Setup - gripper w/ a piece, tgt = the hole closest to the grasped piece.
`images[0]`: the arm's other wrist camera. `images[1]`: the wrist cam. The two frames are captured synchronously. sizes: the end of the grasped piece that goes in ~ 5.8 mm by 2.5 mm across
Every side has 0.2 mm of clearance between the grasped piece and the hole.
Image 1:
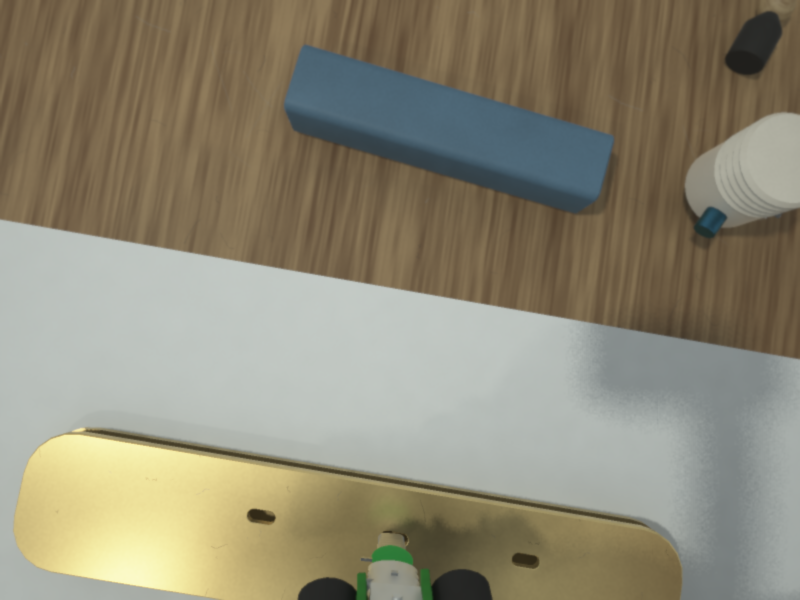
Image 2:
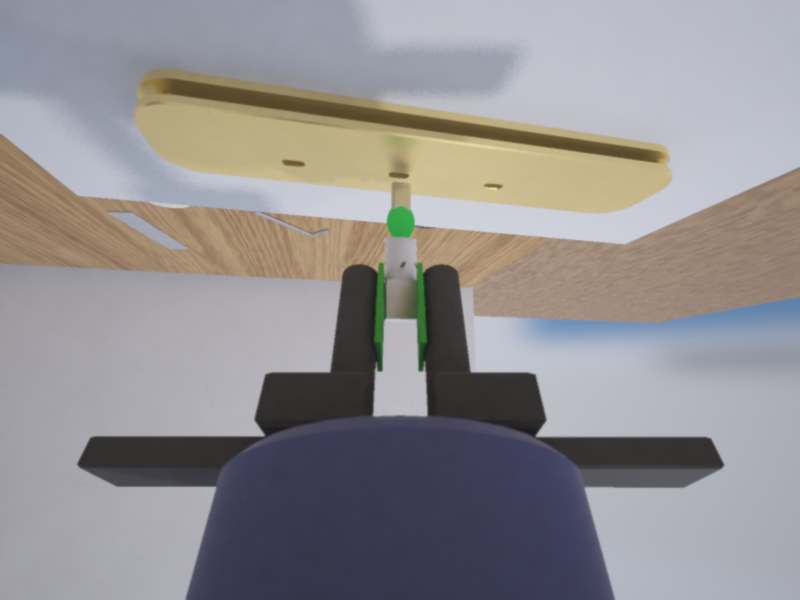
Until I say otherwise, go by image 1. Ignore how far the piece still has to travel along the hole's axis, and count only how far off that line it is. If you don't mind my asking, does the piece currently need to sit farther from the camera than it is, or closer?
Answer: farther

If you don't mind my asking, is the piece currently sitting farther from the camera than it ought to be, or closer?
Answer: closer

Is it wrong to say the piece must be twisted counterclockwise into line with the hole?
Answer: Yes

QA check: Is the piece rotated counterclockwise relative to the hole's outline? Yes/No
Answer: Yes

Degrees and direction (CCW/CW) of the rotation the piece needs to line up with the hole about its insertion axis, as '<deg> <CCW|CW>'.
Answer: 4.0 CW

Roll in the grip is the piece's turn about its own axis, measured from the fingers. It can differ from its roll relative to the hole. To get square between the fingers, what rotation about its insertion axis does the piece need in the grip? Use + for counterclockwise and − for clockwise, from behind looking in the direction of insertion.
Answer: 8.6°

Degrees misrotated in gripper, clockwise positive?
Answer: +8.6°

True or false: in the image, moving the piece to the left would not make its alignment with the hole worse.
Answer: False
